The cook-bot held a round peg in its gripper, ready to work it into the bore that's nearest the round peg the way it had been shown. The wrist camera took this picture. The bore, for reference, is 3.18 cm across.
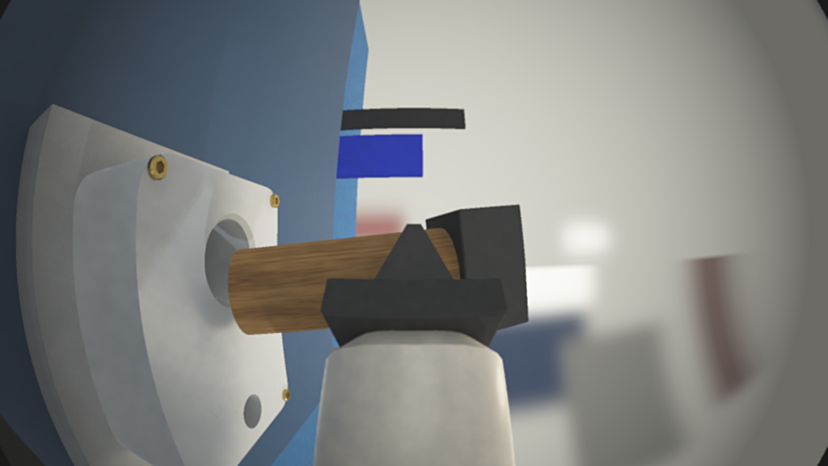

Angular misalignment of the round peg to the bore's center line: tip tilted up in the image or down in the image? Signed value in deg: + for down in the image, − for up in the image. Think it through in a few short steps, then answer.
Tip at [245, 292]
50 mm back along its center line: [381, 277]
If it were straight, that would be at [382, 299]
The difference has a component of 20.9 px up in the image
At about 2.98 px/mm, that's 20.9 / 2.98 = 7.0 mm
Its tail end leans asin(7.0 / 50) = 8° that way, so its tip points down in the image
So: 8

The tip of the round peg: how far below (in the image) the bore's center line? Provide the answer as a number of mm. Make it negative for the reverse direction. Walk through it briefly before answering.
Tip at [245, 292], bore at [233, 260]
Gap along the axis ≈ 8.3 mm
Pushed straight in, it lands at [227, 290]
Its miss has a component of 30.0 px down in the image
Scale that way ≈ 2.68 px/mm
Offset = 30.0 / 2.68 = 11.2 mm
So: 11.2

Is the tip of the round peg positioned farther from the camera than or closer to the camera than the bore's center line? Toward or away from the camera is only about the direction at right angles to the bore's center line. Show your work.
Tip at [245, 292], bore at [233, 260]
Gap along the axis ≈ 8.3 mm
Pushed straight in, it lands at [227, 290]
Its miss has a component of 4.9 px closer to the camera
Scale that way ≈ 1.48 px/mm
Offset = 4.9 / 1.48 = 3.3 mm
So: closer

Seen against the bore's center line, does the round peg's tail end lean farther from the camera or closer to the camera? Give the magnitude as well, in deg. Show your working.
If it were straight, the round peg would be seen about 57° from end-on
It's seen about 68° from end-on
Its tail end leans 68 - 57 = 11° farther from the camera, so its tip points closer to the camera
So: farther, 11°
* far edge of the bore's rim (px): [254, 263]
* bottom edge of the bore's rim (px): [232, 302]
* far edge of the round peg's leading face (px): [258, 292]
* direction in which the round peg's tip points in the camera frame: [-0.97, 0.10, -0.22]
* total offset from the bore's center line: 11.7 mm
